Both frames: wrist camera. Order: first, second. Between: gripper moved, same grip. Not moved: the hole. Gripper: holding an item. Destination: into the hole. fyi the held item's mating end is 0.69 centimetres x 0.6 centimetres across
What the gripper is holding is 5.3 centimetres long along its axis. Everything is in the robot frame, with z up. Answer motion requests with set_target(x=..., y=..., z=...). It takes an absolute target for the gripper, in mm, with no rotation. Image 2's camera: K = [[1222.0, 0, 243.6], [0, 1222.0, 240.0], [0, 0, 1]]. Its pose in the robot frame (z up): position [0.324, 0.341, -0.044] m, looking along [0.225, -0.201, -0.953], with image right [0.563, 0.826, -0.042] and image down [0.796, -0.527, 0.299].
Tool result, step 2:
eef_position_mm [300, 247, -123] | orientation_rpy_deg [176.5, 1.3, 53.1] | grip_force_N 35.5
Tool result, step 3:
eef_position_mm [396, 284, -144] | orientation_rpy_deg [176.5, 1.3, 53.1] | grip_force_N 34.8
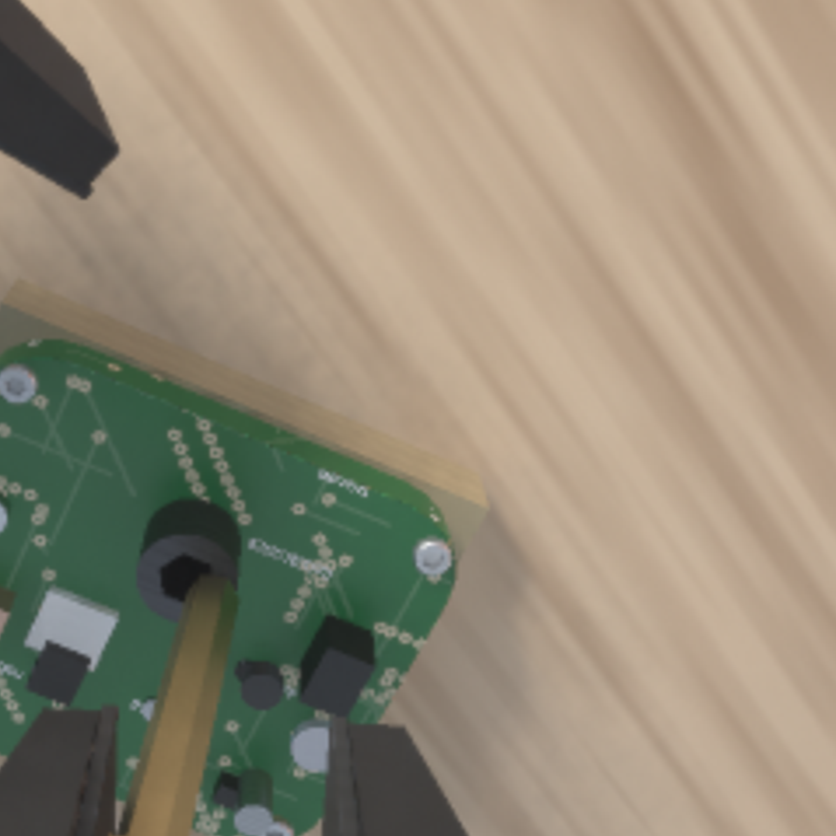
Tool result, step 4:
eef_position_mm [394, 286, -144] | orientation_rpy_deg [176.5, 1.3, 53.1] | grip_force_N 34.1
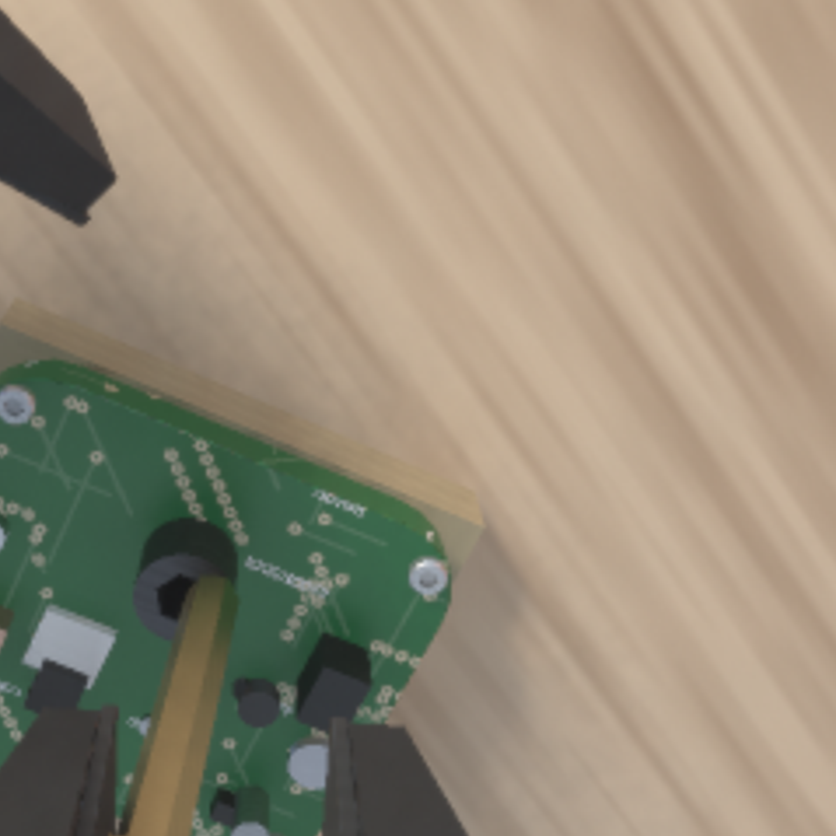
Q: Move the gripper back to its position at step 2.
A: set_target(x=300, y=247, z=-123)
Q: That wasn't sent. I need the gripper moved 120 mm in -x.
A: set_target(x=274, y=286, z=-144)
